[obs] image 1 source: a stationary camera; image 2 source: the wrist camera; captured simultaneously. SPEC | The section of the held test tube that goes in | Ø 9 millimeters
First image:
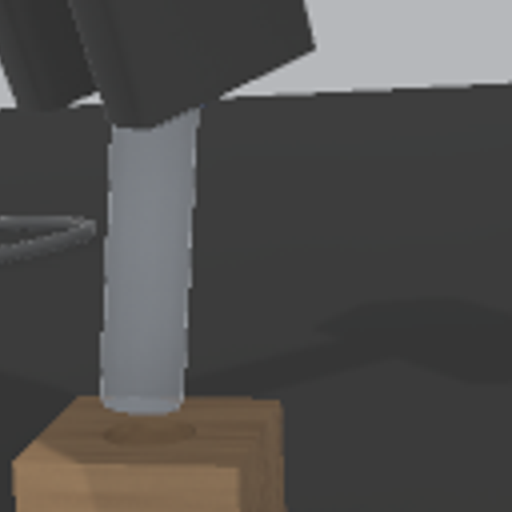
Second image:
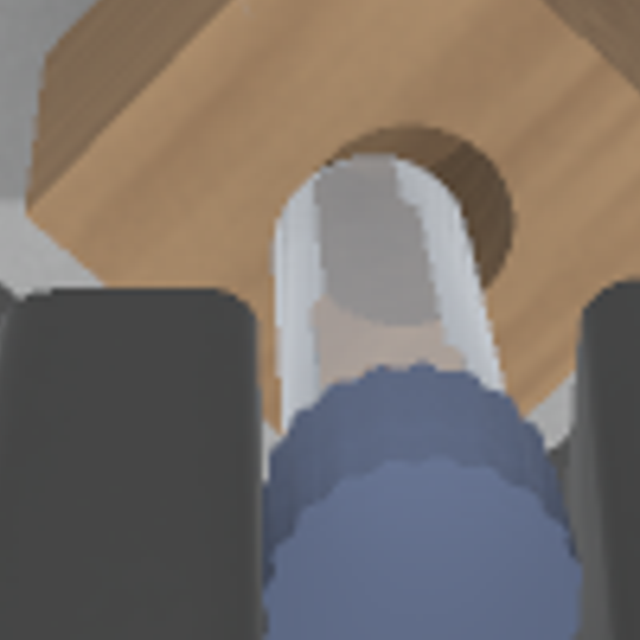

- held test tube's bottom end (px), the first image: (141, 405)
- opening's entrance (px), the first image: (149, 432)
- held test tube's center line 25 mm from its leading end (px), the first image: (152, 175)
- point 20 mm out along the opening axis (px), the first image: (139, 250)
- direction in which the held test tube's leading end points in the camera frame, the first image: [-0.05, 0.99, 0.16]
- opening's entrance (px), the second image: (406, 227)
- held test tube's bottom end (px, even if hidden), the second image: (369, 245)
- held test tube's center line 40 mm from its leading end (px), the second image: (419, 580)
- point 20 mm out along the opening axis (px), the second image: (427, 416)
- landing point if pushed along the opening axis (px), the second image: (367, 223)
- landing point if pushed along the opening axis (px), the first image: (142, 428)
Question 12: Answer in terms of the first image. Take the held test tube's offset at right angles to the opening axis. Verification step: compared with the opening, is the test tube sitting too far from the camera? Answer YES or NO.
YES
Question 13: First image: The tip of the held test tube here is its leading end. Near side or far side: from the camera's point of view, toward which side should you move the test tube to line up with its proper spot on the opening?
Near side
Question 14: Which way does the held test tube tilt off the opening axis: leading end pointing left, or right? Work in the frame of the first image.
left
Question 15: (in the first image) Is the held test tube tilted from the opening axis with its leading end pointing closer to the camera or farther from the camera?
closer
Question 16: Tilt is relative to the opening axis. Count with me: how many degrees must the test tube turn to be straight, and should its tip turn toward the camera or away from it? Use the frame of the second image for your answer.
6 degrees, toward the camera.
